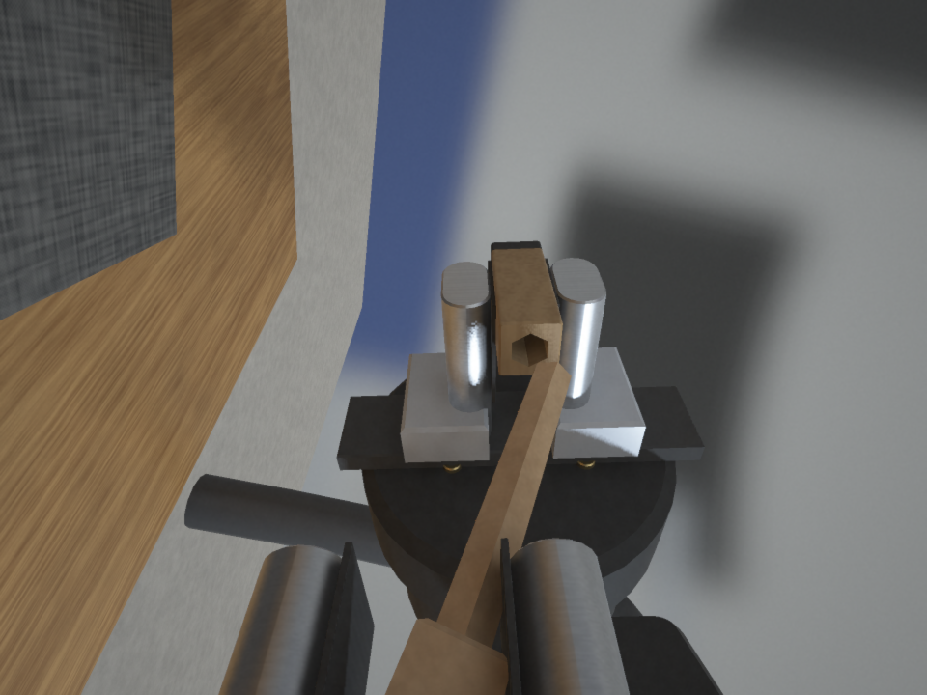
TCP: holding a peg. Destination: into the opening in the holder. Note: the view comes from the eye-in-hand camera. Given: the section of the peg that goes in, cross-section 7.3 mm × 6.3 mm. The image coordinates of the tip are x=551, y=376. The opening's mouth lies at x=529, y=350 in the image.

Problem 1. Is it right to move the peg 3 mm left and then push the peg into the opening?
Not yet. Tilt the peg's back end 19 degrees right and 6 degrees away from the camera, pivoting on its tip. Turn it 14 degrees counterclockwise, as seen from its back end. Then make that move, and guide it straight in.
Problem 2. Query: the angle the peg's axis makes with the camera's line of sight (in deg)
39 degrees
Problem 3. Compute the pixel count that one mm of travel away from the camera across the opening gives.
4.1
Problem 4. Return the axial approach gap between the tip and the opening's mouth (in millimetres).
8 mm
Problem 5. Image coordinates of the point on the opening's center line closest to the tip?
x=534, y=377
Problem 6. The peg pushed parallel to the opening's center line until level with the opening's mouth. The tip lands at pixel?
x=545, y=349
